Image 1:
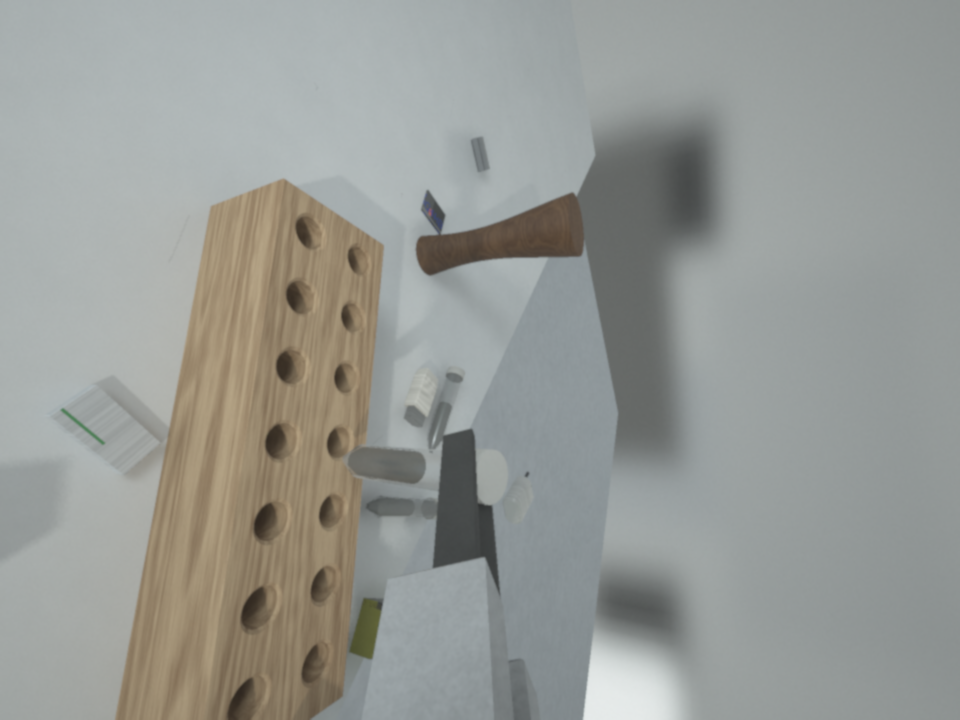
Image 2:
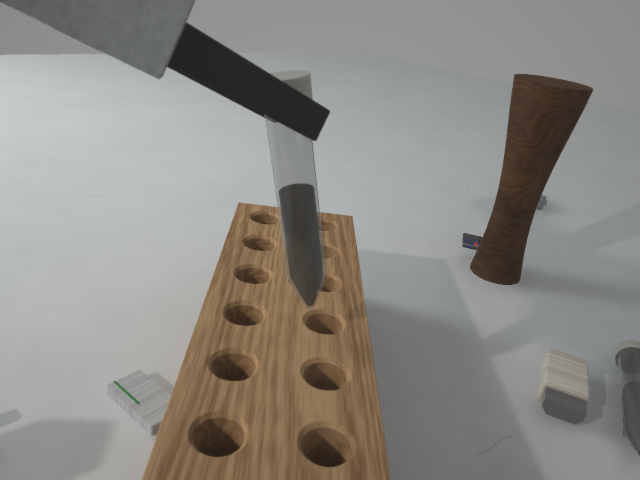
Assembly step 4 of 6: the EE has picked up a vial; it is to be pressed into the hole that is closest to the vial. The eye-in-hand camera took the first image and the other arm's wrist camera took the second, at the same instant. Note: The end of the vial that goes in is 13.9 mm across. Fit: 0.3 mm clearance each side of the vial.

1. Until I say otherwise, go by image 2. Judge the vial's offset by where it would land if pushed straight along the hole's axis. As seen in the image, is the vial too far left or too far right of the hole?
Too far left
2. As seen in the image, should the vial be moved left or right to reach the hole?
Right
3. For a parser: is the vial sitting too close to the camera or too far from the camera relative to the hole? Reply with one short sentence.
It is too close to the camera.
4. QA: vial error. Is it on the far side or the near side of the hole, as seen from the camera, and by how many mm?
Near side, 7.5 mm
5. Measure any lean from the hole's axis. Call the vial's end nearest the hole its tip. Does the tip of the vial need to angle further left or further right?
Further left
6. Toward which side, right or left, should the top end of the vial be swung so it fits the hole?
right
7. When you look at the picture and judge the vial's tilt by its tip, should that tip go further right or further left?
The tip should go further left.
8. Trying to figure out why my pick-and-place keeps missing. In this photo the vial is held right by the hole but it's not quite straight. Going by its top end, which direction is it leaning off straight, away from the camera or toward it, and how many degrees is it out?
Toward the camera, 2°
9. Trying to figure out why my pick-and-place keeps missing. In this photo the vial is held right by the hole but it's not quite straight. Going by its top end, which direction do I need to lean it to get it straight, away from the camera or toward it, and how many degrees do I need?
Away from the camera, 2°
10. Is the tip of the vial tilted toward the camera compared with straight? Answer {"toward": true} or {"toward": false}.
{"toward": false}
